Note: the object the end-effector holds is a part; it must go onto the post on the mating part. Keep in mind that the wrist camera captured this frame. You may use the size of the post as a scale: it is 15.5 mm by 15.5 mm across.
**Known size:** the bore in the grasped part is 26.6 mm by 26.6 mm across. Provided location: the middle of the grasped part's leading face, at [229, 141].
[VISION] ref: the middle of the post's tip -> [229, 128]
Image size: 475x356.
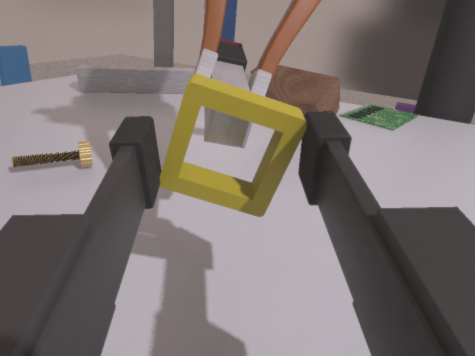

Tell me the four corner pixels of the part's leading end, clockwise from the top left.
[192, 71], [303, 109], [260, 199], [163, 169]
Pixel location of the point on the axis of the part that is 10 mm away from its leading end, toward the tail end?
[228, 154]
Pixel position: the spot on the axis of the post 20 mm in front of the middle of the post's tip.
[233, 159]
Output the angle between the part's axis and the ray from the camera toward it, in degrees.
25
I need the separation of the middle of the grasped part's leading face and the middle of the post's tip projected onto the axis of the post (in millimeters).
3.1
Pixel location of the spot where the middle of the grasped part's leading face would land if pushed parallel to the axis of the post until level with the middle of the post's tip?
[229, 136]
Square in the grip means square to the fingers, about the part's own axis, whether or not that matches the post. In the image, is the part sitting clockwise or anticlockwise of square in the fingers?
clockwise
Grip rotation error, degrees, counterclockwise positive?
-20°
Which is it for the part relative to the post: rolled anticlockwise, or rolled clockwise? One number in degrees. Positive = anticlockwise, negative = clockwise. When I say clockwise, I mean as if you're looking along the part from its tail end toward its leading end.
-6
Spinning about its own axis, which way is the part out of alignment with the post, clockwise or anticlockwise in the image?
It's out clockwise.
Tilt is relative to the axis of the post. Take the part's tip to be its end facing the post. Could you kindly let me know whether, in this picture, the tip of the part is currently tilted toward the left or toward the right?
The tip is tilted toward the right.
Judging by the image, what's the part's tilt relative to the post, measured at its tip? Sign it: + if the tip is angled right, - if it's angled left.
4°
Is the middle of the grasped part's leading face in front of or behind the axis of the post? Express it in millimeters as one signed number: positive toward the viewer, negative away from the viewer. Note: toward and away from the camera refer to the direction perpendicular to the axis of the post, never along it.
-3.3
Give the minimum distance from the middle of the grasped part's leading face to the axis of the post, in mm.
3.3
